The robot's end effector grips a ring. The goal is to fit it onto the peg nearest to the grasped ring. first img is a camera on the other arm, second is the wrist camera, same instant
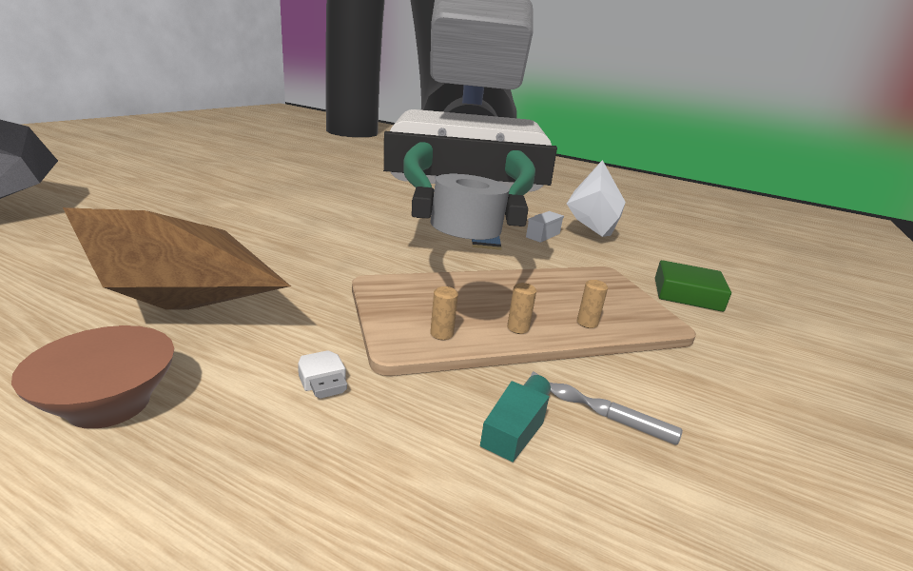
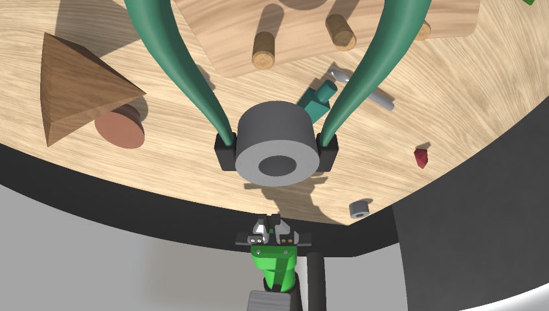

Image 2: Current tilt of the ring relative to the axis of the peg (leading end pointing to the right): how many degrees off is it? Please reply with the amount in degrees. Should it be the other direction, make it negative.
-2

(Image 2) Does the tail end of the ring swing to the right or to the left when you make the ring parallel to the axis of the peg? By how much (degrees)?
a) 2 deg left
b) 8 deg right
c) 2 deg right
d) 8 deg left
a

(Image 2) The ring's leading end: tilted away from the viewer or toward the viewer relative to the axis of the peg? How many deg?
away, 1 deg

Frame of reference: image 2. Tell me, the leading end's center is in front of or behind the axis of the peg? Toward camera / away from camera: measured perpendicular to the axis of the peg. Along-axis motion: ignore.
behind

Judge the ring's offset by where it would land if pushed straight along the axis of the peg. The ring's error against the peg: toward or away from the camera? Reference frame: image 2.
Away
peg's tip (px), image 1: (446, 290)
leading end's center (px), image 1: (465, 226)
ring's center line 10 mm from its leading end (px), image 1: (469, 205)
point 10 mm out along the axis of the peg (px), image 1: (448, 272)
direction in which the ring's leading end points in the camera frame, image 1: [-0.14, 0.90, 0.42]
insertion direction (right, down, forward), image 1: [-0.10, 0.89, 0.44]
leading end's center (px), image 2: (275, 128)
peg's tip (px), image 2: (263, 61)
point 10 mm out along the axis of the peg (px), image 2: (262, 72)
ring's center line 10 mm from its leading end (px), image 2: (276, 146)
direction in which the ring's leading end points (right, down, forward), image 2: [-0.05, -0.81, 0.58]
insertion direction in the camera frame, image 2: [-0.01, -0.83, 0.56]
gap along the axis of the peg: 37.5 mm
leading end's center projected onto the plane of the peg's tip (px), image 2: (274, 76)
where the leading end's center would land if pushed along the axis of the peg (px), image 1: (457, 300)
